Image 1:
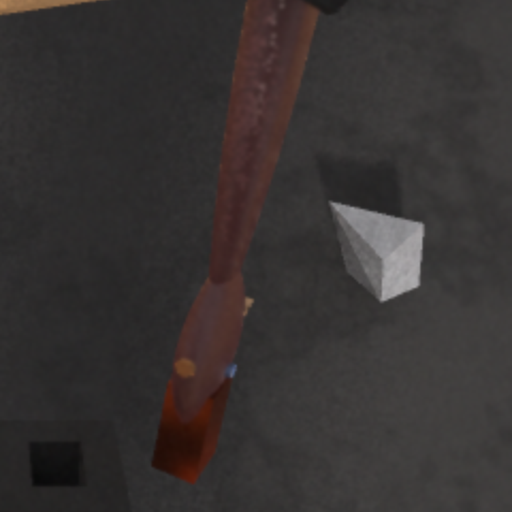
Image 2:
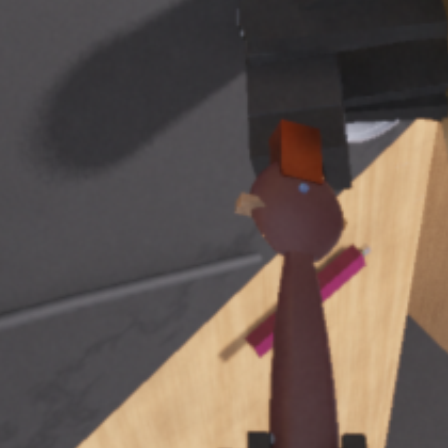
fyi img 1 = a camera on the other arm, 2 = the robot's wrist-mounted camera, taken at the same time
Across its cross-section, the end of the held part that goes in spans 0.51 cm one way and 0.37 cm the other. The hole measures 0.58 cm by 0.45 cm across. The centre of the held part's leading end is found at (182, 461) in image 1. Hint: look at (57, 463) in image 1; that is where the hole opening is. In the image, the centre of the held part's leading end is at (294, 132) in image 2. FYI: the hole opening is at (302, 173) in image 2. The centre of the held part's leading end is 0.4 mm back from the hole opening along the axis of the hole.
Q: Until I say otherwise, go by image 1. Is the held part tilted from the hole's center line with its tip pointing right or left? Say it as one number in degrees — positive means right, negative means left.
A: -5
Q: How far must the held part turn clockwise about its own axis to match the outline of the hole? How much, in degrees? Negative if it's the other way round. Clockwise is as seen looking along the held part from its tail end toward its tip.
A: -31
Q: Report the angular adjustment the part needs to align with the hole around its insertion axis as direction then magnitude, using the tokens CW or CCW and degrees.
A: CCW 31
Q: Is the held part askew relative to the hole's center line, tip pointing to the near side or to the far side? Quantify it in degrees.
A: near side, 2°
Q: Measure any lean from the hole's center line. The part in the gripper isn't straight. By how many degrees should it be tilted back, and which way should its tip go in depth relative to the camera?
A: 2°, tip away from the camera
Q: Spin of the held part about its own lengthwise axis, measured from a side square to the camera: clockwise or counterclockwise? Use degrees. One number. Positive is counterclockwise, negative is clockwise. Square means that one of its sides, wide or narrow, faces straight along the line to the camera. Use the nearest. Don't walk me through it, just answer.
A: -13
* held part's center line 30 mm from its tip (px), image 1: (259, 114)
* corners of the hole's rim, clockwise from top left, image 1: (28, 441), (80, 441), (87, 485), (32, 485)
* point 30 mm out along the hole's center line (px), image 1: (71, 119)
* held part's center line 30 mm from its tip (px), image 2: (301, 361)
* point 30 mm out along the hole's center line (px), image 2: (319, 400)
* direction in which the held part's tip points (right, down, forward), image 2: [0.03, -0.77, 0.63]
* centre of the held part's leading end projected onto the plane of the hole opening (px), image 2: (294, 129)
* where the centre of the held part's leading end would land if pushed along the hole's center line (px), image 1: (182, 465)
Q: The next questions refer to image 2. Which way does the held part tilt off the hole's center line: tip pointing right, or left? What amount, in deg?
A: right, 2°
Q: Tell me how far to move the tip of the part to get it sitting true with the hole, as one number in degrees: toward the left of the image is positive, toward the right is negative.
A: 2°
